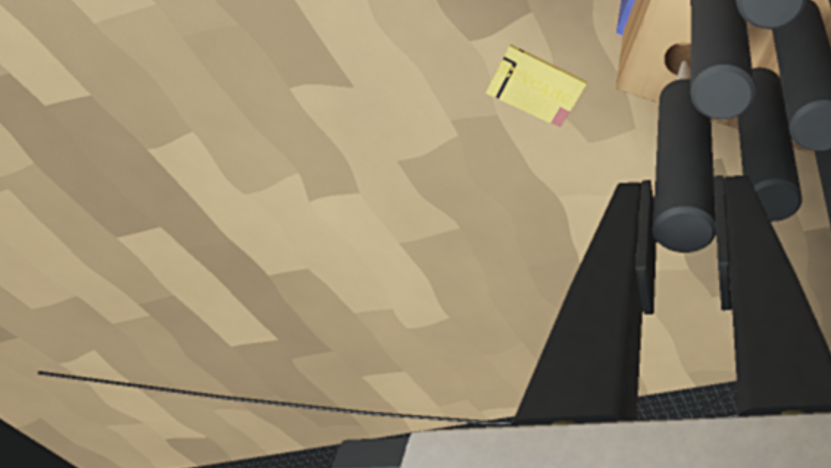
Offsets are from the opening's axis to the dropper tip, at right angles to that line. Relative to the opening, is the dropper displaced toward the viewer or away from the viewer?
Away from the viewer
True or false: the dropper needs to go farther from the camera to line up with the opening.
False
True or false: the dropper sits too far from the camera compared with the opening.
True
